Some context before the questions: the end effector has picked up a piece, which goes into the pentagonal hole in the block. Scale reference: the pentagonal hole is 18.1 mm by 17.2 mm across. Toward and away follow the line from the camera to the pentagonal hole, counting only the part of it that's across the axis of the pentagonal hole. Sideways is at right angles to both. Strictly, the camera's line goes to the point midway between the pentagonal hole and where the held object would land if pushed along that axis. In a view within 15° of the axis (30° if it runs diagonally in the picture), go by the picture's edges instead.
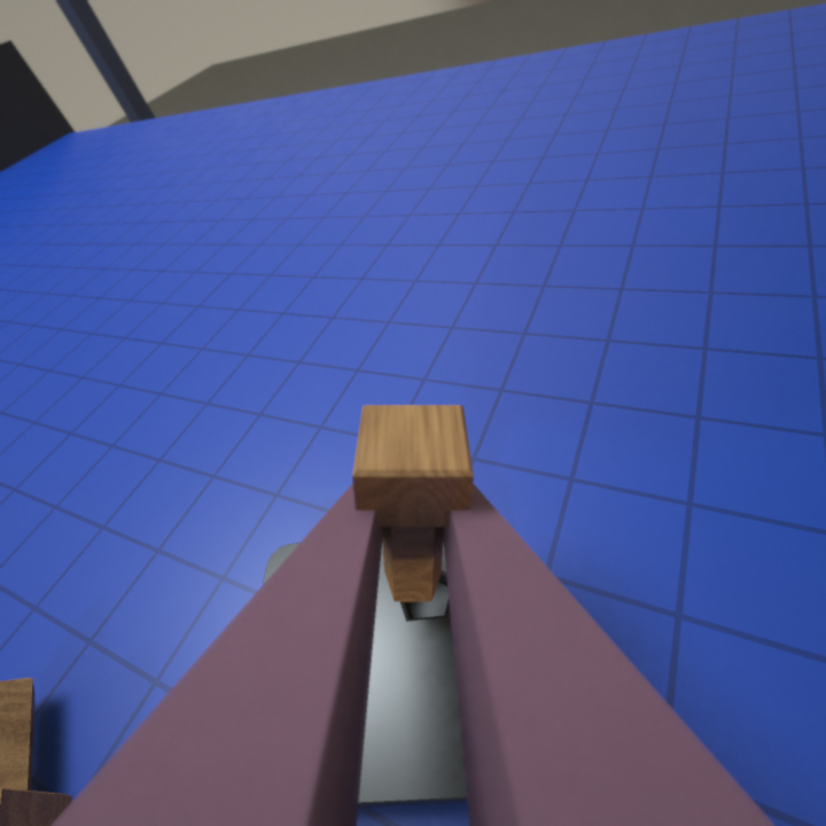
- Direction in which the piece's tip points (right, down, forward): [0.00, 0.81, 0.59]
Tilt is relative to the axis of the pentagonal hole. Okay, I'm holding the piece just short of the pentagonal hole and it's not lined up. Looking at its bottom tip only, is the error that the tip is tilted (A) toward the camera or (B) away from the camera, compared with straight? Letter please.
A
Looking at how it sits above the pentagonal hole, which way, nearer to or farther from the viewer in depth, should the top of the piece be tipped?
Toward the viewer
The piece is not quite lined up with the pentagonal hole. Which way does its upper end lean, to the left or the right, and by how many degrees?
To the right, 18°
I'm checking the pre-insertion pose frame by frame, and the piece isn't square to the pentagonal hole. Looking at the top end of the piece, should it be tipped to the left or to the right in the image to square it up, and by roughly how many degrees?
To the left, about 18°
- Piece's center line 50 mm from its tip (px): (413, 459)
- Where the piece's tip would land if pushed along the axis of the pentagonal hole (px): (420, 593)
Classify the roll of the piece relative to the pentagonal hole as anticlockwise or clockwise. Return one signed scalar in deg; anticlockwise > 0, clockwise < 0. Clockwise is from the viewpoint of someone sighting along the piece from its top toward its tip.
0
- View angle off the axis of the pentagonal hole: 25 deg
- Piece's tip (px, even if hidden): (413, 581)
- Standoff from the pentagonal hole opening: 10 mm
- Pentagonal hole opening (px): (424, 591)
